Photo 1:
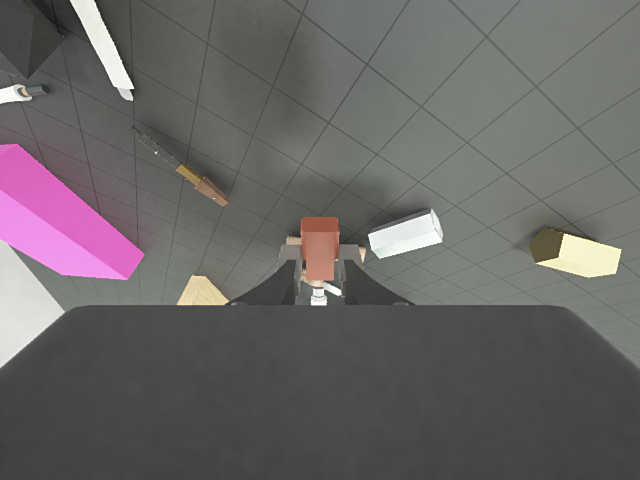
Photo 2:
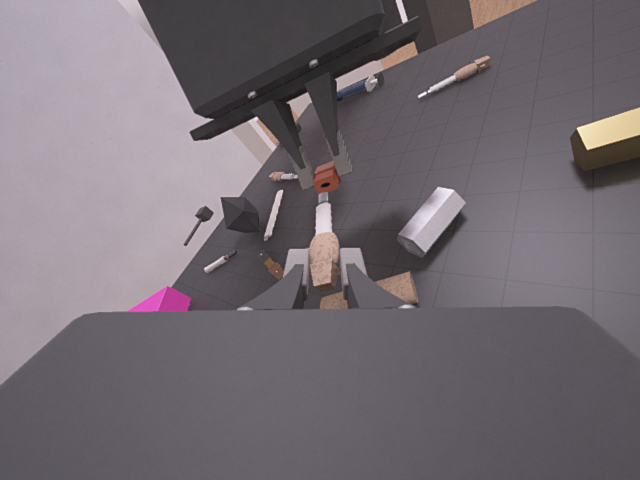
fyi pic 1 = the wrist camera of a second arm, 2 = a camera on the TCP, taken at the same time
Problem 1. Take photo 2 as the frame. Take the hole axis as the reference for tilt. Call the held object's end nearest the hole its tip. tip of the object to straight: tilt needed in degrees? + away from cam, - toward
+14°

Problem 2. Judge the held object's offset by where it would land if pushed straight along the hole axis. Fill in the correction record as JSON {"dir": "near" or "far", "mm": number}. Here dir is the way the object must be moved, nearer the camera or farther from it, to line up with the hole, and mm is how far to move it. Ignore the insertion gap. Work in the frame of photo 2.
{"dir": "near", "mm": 1}

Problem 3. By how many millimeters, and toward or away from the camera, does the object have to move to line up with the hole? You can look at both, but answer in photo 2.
1 mm toward the camera.

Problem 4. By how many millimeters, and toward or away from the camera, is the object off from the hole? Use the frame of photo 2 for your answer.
1 mm away from the camera.

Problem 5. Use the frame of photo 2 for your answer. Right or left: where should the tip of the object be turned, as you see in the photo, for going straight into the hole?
right

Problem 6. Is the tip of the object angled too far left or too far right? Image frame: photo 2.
Too far left

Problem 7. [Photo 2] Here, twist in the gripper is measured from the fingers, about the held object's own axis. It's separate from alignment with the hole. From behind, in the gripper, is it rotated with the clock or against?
against

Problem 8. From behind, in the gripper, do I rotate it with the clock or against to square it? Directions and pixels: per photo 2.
with
